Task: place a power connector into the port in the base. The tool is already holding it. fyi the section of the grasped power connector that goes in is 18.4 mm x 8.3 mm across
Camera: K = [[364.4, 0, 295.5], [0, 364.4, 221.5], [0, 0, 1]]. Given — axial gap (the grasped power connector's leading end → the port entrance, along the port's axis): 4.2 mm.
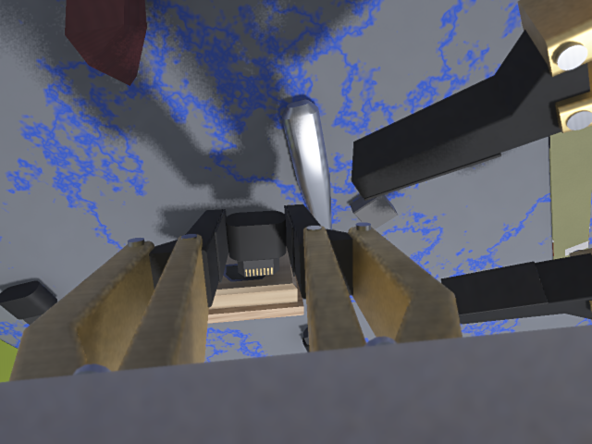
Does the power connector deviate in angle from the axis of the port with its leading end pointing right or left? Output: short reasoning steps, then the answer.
Leading end at (259, 270)
20 mm back along its center line: (256, 232)
If it were straight, that would be at (256, 237)
The difference has a component of 1.4 px right
At about 2.4 px/mm, that's 1.4 / 2.4 = 0.6 mm
Its tail end leans asin(0.6 / 20) = 2° that way, so its leading end points left
Answer: Left
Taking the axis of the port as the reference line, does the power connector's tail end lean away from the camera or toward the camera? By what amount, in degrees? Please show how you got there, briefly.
Leading end at (259, 270)
20 mm back along its center line: (256, 232)
If it were straight, that would be at (256, 237)
The difference has a component of 5.9 px away from the camera
At about 1.58 px/mm, that's 5.9 / 1.58 = 3.7 mm
Its tail end leans asin(3.7 / 20) = 11° that way, so its leading end points toward the camera
Answer: 11° away
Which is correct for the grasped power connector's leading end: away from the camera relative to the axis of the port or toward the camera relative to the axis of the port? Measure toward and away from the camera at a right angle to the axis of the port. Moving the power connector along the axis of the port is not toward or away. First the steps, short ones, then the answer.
Leading end at (259, 270), port at (246, 271)
Gap along the axis ≈ 4.2 mm
Pushed straight in, it lands at (259, 276)
Its miss has a component of 6.8 px toward the camera
Scale that way ≈ 1.61 px/mm
Offset = 6.8 / 1.61 = 4.2 mm
Answer: Toward
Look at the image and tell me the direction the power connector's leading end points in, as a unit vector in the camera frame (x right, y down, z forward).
[0.00, 0.88, 0.48]
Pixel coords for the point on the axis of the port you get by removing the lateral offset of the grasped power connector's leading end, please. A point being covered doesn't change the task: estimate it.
(245, 265)
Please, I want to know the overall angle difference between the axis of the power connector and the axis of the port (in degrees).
11
